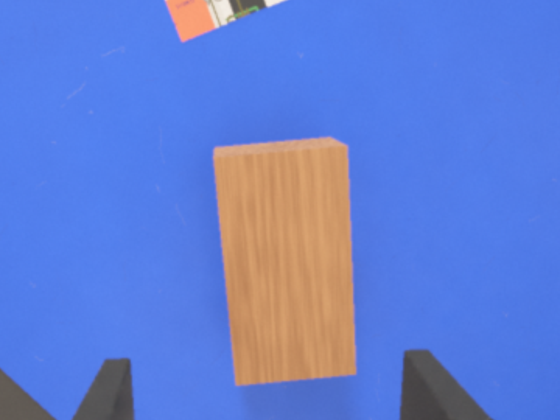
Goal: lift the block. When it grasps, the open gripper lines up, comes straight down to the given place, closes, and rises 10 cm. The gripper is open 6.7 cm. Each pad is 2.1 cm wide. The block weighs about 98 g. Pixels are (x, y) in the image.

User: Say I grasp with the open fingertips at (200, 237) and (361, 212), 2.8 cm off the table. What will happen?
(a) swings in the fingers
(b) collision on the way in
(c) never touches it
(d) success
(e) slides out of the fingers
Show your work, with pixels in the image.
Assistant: Way in: clear.
The fingers overlap it by 0.3 cm from their tips.
Width at the pads: 5.3 cm
Once gripped, the pads press on it head-on.
Weight: about 98 g
Center of mass: (283, 258), 2.0 cm horizontally from the middle of where it's gripped
The pads can hold that.
Answer: d
